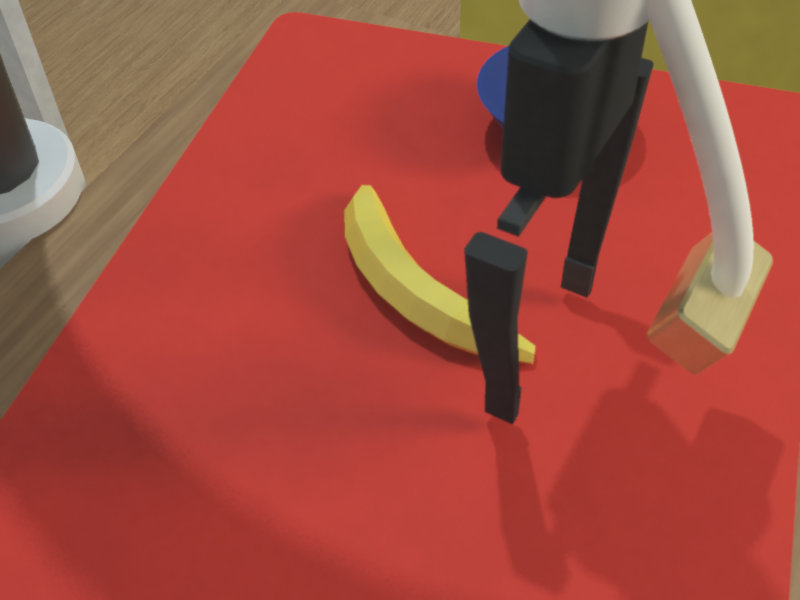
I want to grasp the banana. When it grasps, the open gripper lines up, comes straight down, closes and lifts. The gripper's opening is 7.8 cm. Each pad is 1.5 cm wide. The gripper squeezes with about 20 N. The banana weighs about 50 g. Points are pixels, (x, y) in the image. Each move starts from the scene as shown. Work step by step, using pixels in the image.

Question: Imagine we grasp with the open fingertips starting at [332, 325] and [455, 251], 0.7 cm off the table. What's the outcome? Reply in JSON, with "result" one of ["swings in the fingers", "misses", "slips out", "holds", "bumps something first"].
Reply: Way in: clear.
The fingers overlap it by 1.6 cm from their tips.
Width at the pads: 2.7 cm
Once gripped, the pads press on it head-on.
Weight: about 50 g
Center of mass: [410, 276], 0.6 cm horizontally from the middle of where it's gripped
The pads can hold that.
Answer: {"result": "holds"}

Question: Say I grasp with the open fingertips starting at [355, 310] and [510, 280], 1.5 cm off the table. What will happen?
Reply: Way in: clear.
The fingers overlap it by 0.8 cm from their tips.
They meet a corner or a slope.
That's too steep for friction to hold.
Answer: It slips out of the fingers as they lift.

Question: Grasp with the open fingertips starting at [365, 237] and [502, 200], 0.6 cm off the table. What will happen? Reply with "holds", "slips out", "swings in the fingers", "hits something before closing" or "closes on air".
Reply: Way in: a finger hits the banana at [367, 225].
Answer: hits something before closing

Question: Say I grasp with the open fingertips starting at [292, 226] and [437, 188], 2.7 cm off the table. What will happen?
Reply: Way in: clear.
Between the pads: nothing. They close 0.5 cm short of it.
Answer: The fingers miss it, and close on air.
